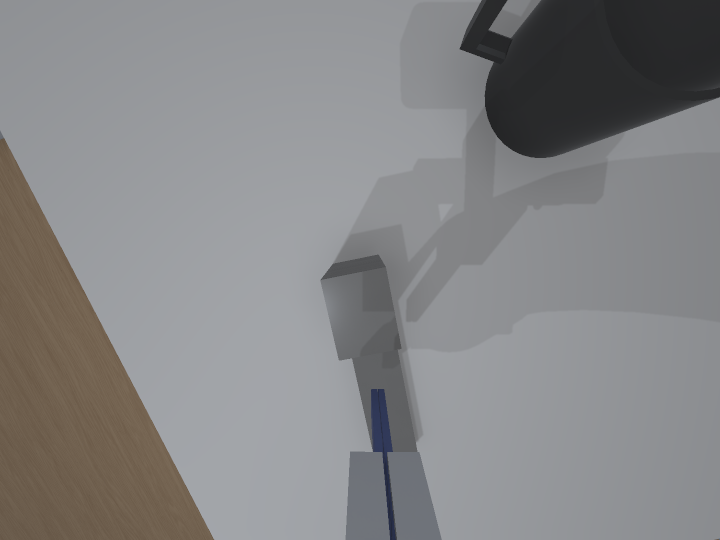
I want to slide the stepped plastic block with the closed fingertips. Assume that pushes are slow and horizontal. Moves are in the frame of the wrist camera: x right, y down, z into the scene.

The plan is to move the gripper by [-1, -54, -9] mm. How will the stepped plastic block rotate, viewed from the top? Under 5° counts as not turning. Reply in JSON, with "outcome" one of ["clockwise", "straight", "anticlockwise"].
{"outcome": "straight"}

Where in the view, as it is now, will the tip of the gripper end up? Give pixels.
[376, 318]

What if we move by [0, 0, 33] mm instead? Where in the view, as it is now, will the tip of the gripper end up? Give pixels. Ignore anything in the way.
[374, 379]

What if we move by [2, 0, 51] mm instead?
[375, 371]

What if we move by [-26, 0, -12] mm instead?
[334, 410]

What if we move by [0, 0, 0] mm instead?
[377, 400]

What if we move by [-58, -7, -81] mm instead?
[222, 493]

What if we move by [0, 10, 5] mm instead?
[377, 412]

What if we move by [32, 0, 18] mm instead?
[420, 388]

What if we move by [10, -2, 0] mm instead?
[393, 397]
